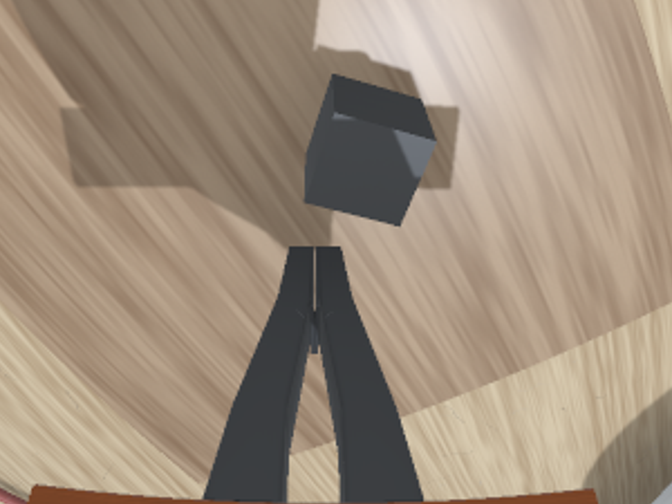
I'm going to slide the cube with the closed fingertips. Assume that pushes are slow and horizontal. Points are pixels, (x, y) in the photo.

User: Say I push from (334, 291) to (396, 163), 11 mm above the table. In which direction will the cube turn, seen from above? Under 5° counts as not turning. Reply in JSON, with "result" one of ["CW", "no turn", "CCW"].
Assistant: {"result": "CCW"}
